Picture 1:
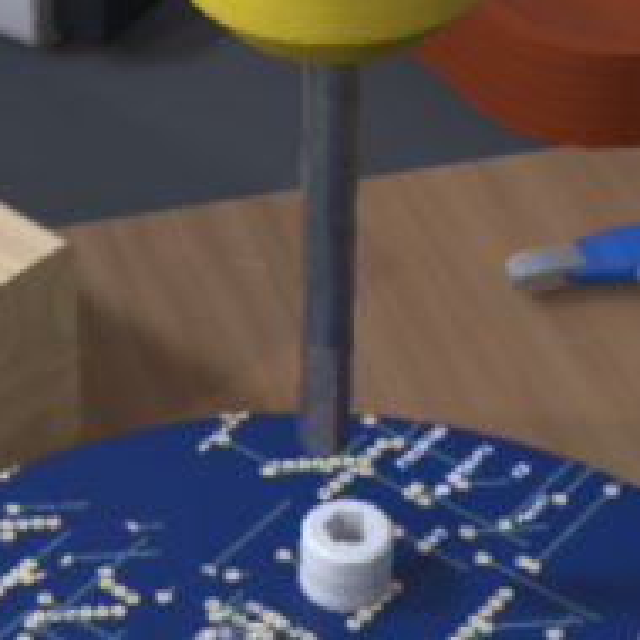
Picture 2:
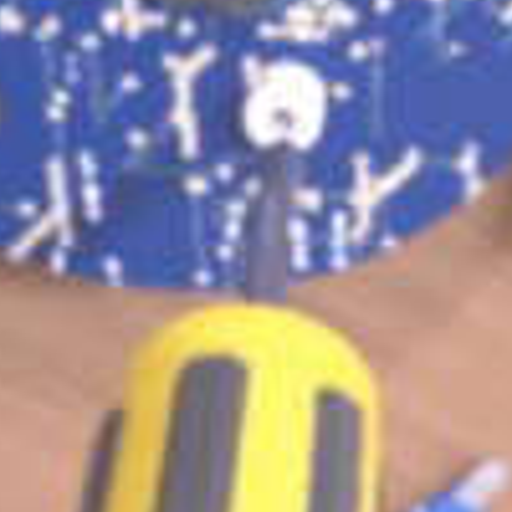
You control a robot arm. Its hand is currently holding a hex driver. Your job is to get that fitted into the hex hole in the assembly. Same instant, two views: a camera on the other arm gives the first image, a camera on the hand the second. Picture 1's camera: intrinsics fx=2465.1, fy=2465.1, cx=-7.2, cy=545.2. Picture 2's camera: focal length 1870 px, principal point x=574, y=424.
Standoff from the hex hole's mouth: 9.1 mm
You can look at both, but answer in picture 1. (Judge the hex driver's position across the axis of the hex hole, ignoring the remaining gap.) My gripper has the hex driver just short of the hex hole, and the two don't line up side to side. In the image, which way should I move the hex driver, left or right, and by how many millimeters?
Right, 2.3 mm
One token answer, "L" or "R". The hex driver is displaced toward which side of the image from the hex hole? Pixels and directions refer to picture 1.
L
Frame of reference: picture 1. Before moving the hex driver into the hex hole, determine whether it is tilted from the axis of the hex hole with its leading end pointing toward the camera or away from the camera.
Toward
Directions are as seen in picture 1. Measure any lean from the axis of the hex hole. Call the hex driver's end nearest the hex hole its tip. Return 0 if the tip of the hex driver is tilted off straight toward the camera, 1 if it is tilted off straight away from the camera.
0
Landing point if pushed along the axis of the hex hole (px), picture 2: x=294, y=104
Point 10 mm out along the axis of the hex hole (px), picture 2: x=267, y=174
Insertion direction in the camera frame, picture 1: [0.04, 0.72, 0.69]
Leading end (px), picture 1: x=323, y=444
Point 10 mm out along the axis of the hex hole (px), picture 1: x=356, y=428
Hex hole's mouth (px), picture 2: x=281, y=123
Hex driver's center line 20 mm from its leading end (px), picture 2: x=266, y=273
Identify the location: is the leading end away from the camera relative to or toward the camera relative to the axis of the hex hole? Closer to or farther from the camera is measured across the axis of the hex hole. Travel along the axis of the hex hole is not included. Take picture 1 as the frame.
Toward
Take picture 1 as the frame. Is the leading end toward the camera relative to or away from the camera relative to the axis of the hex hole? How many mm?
0.9 mm toward
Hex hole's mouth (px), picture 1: x=348, y=527
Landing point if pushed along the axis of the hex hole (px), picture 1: x=317, y=533
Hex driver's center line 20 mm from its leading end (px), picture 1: x=329, y=213
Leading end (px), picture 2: x=282, y=151
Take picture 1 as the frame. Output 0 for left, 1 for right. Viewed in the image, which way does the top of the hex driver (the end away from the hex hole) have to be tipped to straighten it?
1
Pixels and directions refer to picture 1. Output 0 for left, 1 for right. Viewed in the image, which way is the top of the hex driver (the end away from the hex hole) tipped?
0
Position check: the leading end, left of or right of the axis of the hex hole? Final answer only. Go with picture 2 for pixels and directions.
Right
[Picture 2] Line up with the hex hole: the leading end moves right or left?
Left
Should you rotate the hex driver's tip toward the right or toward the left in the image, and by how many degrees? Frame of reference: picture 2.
Toward the right, 4°
